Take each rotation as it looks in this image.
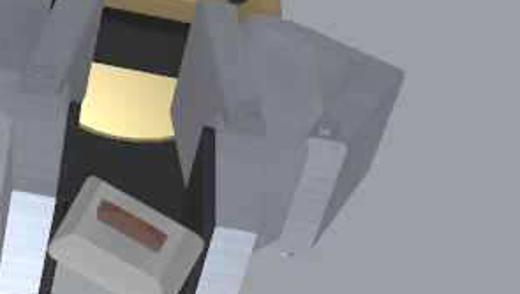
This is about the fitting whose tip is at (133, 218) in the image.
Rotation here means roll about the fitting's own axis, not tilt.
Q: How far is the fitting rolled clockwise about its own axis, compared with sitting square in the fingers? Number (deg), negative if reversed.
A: 20
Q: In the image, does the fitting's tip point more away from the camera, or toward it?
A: Toward
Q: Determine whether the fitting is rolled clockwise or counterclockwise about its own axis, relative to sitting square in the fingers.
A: Clockwise
